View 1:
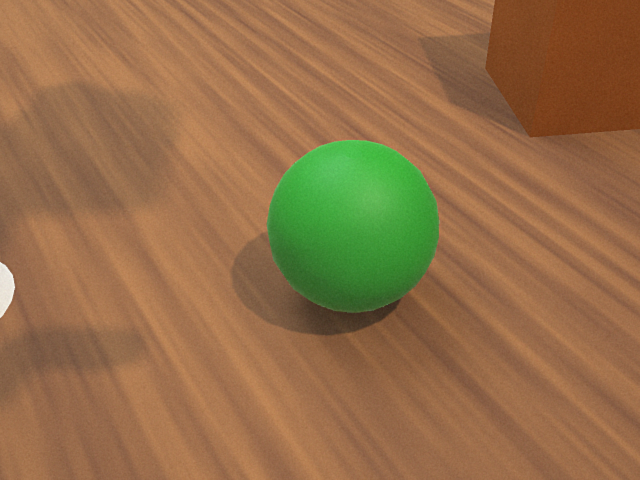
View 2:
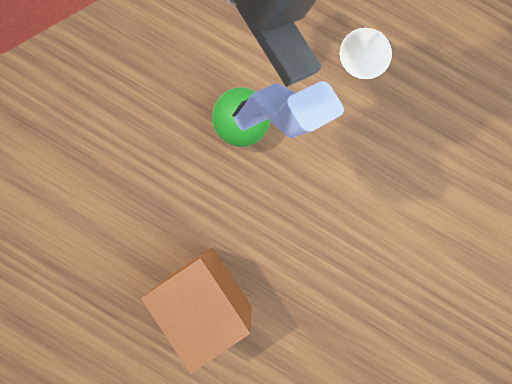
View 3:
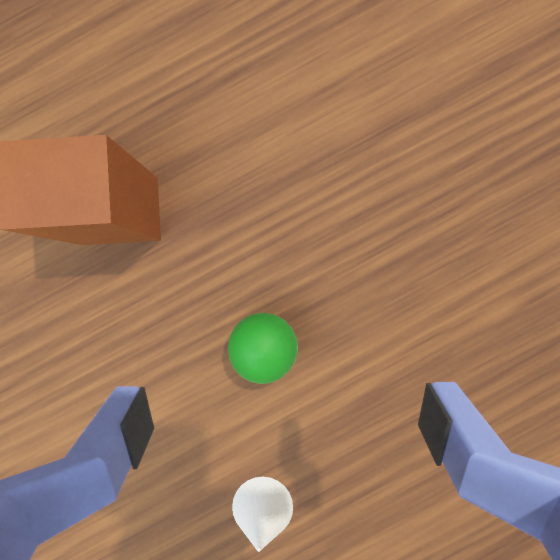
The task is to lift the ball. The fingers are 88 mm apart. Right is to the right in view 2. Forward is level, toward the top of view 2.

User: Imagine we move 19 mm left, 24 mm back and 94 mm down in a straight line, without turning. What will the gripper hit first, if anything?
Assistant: Nothing
